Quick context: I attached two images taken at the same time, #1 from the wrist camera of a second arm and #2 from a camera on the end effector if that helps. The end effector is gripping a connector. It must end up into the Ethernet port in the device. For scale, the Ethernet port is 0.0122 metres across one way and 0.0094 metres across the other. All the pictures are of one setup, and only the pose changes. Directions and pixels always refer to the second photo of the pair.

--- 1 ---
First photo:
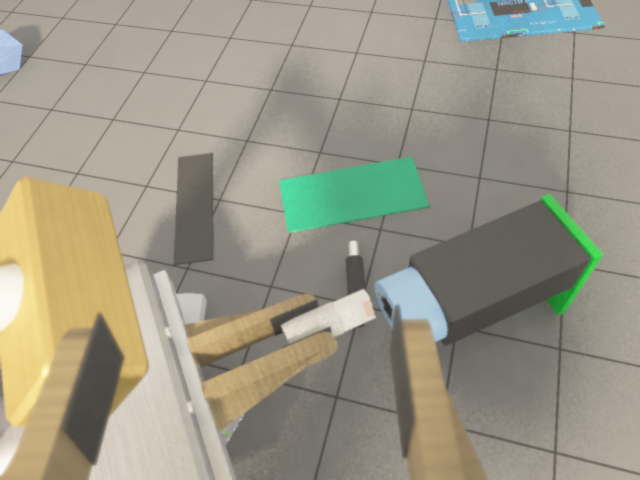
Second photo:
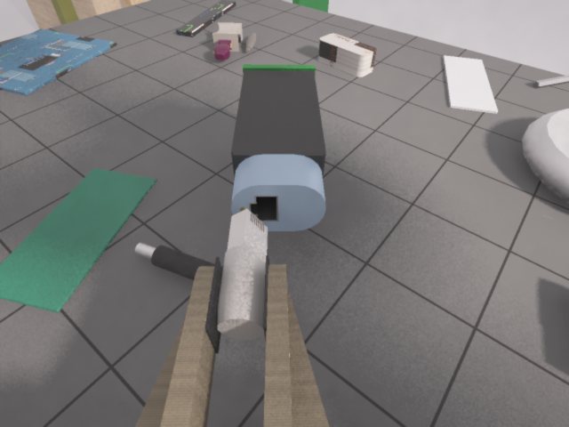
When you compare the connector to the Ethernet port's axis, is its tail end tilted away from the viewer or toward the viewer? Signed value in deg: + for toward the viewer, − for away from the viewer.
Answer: 0.0
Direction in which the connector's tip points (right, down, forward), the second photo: [-0.01, -0.73, 0.69]

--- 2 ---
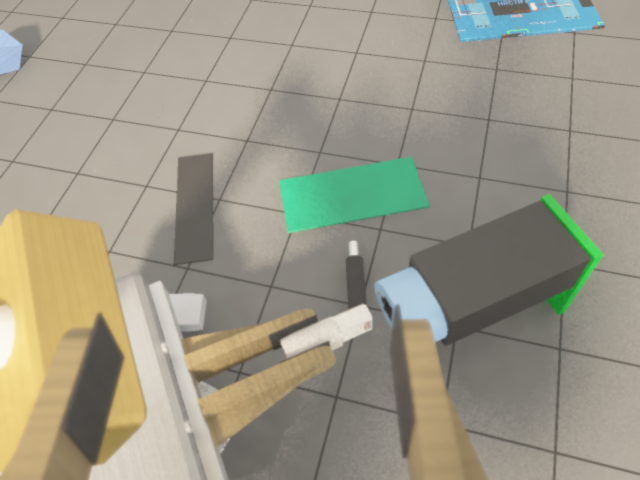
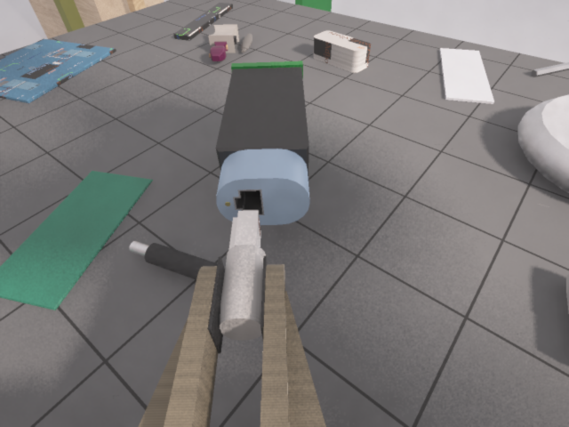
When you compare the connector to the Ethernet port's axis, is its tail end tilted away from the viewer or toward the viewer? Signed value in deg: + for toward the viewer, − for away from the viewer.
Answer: 0.0
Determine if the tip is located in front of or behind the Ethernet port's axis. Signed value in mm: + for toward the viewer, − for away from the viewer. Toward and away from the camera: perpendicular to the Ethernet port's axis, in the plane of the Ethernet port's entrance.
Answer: 0
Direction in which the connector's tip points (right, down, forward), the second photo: [-0.01, -0.72, 0.69]

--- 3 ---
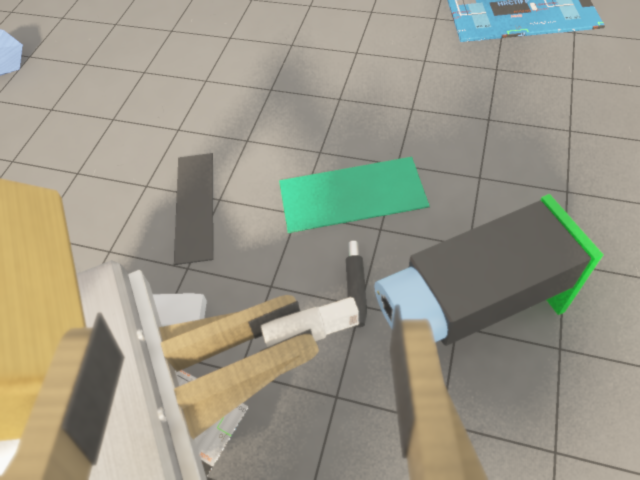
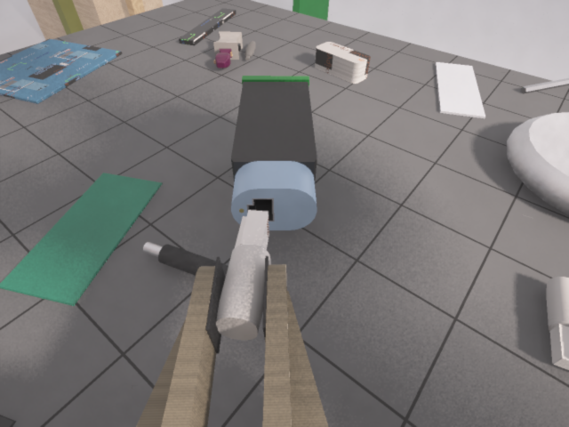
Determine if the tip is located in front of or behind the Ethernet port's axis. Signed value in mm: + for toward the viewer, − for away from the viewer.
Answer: 10
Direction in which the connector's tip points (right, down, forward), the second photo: [0.10, -0.72, 0.69]

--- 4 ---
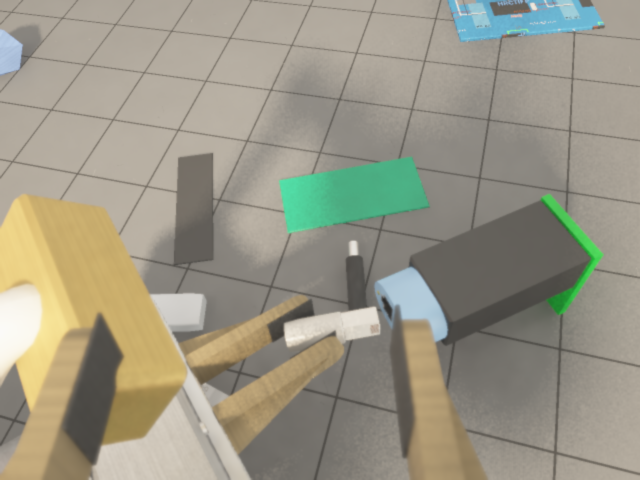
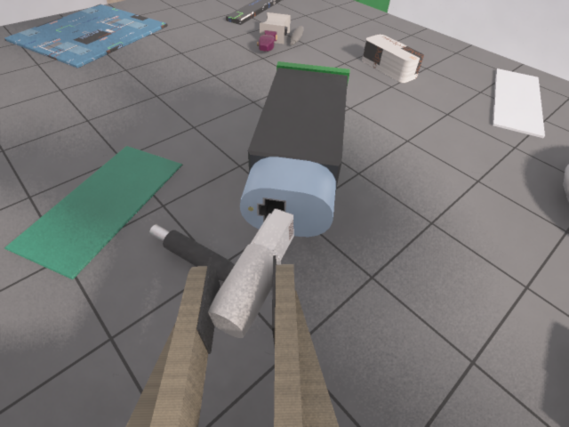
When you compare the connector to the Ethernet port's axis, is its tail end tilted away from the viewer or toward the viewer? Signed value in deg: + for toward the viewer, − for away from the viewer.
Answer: -5.4
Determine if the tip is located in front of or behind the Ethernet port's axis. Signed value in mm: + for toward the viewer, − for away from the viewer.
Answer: 4
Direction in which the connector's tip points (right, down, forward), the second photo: [0.42, -0.71, 0.57]
